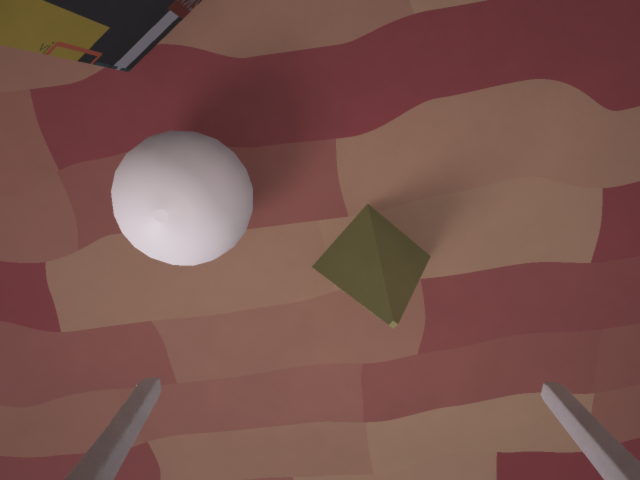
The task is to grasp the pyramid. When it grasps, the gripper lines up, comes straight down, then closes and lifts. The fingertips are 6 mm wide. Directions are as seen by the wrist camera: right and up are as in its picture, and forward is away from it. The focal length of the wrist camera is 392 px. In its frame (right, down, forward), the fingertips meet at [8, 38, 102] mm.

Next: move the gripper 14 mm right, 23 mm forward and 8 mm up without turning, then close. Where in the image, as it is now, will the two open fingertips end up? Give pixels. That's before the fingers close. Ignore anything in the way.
[233, 332] and [544, 336]

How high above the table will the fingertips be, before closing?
55 mm

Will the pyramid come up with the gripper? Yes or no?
No

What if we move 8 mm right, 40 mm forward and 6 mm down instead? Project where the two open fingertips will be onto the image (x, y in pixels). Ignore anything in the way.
[229, 361] and [502, 364]

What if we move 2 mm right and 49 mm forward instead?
[218, 337] and [476, 341]
